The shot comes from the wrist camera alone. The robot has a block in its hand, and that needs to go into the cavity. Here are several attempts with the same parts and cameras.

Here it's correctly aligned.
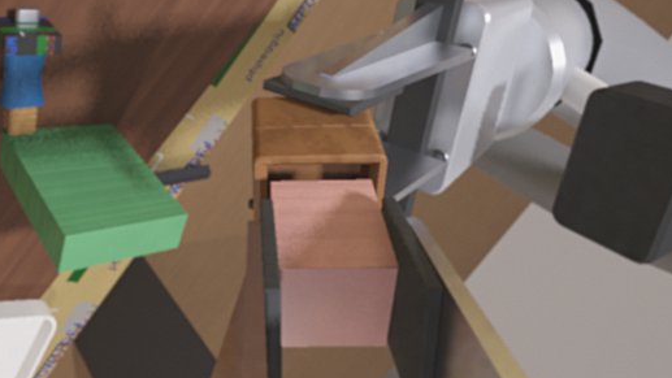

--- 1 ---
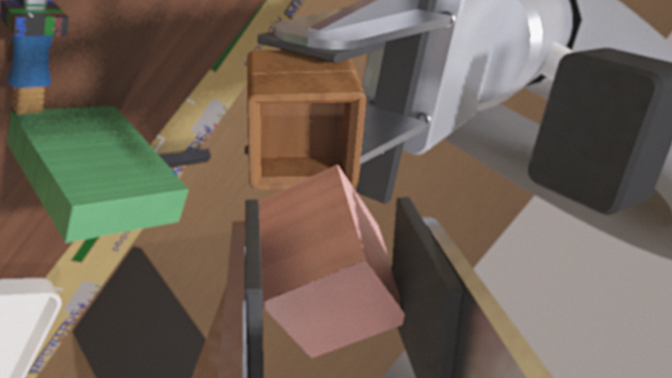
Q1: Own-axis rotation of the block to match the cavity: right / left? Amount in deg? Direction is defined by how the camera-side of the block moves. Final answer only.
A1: right, 30°

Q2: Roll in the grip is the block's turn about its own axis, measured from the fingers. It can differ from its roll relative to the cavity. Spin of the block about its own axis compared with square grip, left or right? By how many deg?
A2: left, 29°

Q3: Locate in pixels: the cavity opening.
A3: (304, 144)
